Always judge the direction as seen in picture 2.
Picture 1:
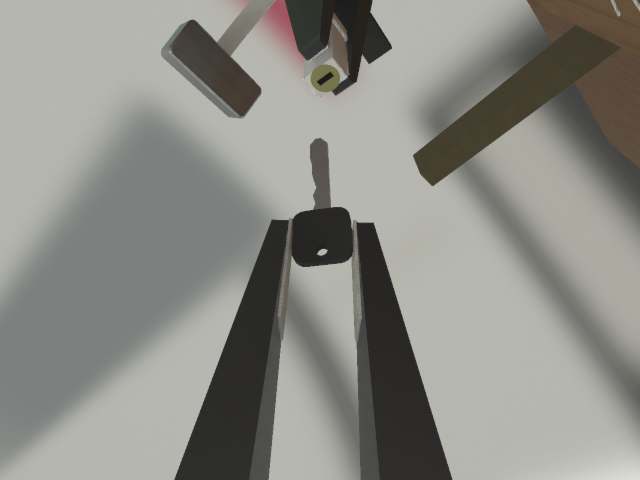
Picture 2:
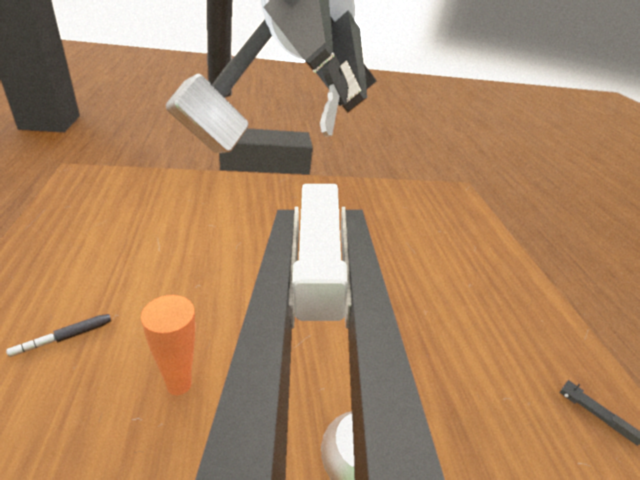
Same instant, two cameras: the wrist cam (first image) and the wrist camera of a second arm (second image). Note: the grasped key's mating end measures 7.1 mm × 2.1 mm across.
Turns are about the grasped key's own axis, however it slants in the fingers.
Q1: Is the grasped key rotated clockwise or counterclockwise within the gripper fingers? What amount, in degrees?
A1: Clockwise, 12°
